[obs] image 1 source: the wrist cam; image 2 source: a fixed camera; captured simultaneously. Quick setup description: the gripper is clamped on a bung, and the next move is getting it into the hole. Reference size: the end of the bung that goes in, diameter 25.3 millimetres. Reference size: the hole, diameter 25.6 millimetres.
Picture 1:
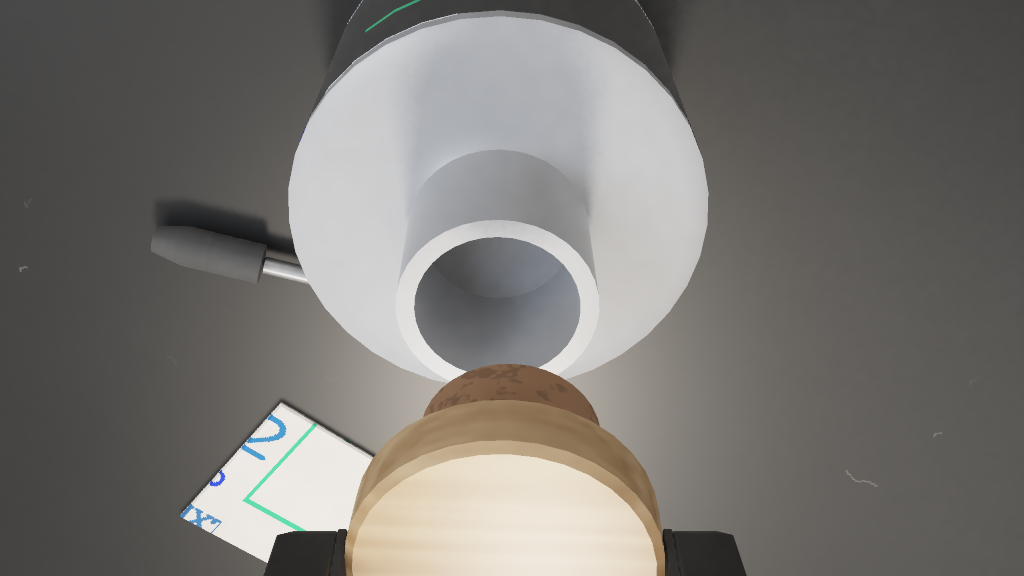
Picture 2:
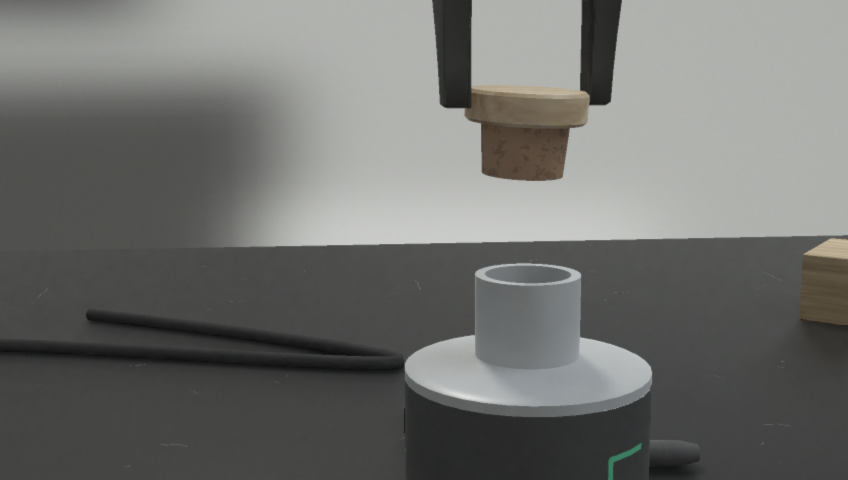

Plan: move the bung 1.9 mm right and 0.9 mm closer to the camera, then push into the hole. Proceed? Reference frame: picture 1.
No. That move goes the wrong way. Tilt the bung's rear end 3 degrees farther from the camera, pivoting on its leading end. Shift the bung 1.9 mm left and 0.9 mm closer to the camera. Then push it straight in.
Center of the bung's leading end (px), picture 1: (510, 440)
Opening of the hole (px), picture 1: (497, 309)
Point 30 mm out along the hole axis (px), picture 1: (496, 436)
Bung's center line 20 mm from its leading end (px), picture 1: (505, 547)
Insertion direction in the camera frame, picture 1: [0.00, -0.53, 0.85]
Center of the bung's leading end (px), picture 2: (522, 174)
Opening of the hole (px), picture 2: (527, 274)
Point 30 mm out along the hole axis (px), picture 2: (529, 173)
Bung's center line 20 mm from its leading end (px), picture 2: (526, 105)
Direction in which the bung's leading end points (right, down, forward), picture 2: [-0.04, 0.98, 0.21]
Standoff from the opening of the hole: 29.6 mm
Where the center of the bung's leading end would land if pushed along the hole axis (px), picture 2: (521, 273)
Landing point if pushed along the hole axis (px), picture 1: (509, 314)
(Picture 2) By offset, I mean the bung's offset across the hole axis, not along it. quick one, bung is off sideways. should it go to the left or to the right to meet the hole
to the right
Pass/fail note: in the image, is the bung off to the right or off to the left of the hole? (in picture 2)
Off to the left
